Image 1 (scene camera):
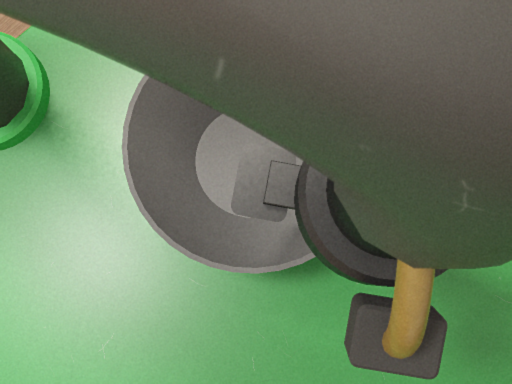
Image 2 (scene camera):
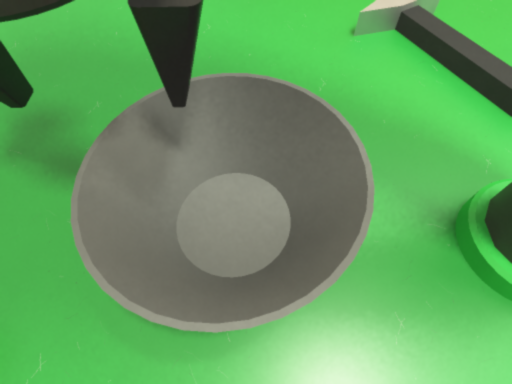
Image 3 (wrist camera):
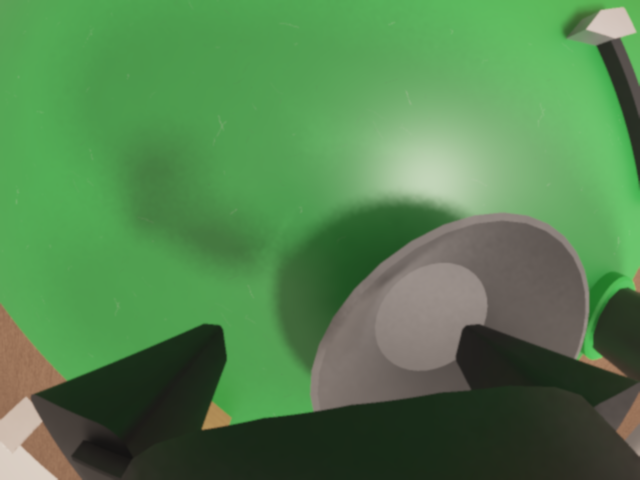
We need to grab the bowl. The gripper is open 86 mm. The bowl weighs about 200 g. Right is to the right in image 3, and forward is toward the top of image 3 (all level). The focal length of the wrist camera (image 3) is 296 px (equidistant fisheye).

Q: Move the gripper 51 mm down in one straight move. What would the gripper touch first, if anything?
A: Nothing
